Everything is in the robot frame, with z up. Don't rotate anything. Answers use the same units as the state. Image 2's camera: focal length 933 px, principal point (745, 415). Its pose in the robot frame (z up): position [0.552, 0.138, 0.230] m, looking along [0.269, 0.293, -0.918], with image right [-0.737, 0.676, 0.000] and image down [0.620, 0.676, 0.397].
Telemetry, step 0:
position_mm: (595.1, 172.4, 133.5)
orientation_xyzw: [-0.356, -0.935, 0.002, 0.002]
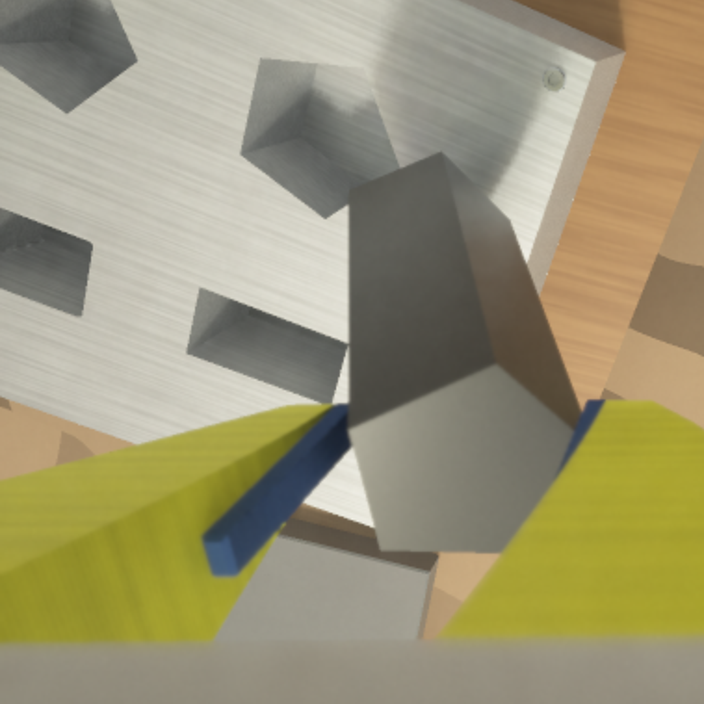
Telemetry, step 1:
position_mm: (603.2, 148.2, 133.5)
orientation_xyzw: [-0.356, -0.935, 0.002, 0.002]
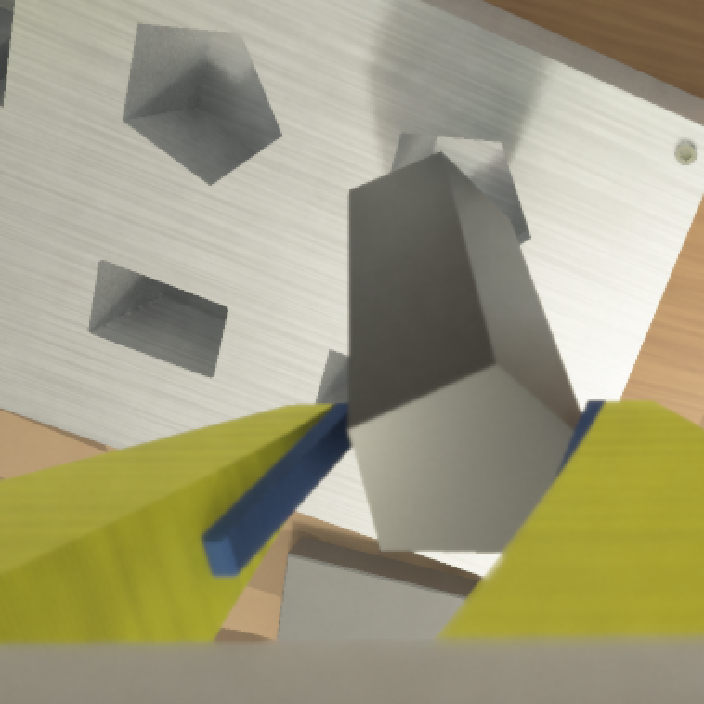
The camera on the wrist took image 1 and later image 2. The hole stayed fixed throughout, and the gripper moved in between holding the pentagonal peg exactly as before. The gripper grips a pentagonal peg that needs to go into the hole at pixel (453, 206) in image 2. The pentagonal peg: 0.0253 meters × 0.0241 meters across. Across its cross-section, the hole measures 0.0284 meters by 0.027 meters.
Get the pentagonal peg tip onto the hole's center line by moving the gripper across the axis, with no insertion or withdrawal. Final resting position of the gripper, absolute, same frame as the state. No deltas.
(603.6, 147.2, 133.5)

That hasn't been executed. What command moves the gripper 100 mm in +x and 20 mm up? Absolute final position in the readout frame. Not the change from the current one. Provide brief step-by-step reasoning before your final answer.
Now at (603.2, 148.2, 133.5)
Move by (100.0, 0.0, 20.0)
x: 603.2 + 100.0 = 703.2
y: 148.2 + 0.0 = 148.2
z: 133.5 + 20.0 = 153.5
Final answer: (703.2, 148.2, 153.5)
